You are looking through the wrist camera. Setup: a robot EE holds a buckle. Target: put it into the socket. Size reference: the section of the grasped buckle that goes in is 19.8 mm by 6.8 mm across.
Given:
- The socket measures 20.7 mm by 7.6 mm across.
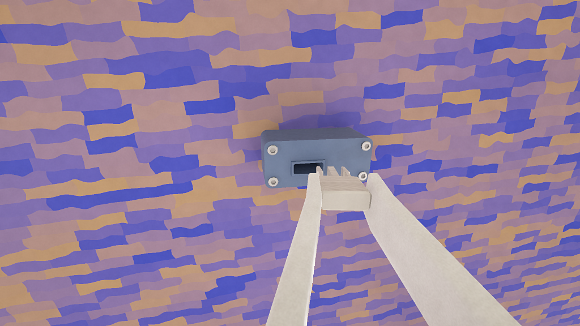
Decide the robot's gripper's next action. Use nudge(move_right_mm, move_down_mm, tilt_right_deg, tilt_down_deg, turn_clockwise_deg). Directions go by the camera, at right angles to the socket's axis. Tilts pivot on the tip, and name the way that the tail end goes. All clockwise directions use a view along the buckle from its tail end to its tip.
nudge(-11.3, 1.9, 10, 5, -1)
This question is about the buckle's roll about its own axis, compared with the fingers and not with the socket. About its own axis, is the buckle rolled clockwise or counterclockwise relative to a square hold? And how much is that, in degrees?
clockwise, 1°
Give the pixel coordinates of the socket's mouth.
[308, 168]
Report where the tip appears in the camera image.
[330, 171]
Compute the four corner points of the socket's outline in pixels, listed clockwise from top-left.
[293, 164], [323, 162], [322, 172], [293, 174]
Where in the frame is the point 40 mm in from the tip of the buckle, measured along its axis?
[342, 195]
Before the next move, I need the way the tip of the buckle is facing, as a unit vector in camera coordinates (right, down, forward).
[0.00, -0.26, 0.96]
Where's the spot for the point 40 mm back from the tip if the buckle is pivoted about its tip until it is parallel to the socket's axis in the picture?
[355, 201]
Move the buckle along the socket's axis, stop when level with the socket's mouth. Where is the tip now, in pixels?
[324, 164]
